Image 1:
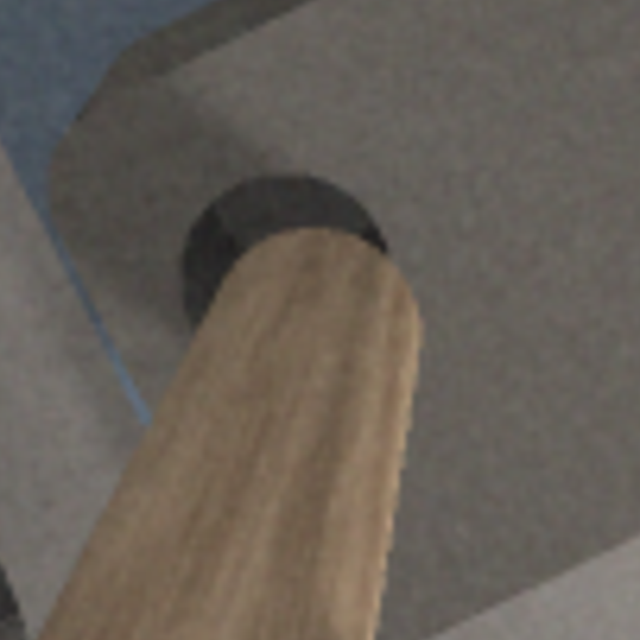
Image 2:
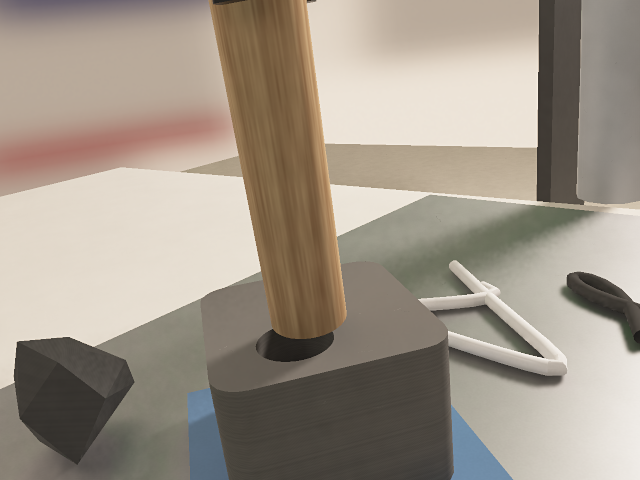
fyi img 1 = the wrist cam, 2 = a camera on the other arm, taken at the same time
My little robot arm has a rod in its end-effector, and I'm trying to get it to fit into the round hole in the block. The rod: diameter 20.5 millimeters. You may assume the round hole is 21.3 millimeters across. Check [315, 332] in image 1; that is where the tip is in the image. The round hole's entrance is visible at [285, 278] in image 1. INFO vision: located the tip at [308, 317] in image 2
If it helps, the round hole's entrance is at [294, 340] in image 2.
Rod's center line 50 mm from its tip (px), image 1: [245, 544]
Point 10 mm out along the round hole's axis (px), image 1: [282, 307]
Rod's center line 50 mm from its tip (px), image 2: [279, 134]
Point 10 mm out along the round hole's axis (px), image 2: [290, 307]
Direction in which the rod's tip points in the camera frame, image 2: [0.13, 0.91, 0.40]
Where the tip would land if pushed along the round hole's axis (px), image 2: [311, 335]
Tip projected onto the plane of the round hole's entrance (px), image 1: [316, 315]
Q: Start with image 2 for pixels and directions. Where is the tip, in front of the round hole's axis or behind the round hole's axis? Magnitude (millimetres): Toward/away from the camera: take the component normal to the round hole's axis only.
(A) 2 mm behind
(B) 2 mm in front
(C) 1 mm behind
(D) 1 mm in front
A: A
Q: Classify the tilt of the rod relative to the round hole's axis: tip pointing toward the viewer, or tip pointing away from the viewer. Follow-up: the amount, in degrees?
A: Away, 5°
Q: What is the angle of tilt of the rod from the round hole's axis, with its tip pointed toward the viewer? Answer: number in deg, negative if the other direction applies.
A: -5
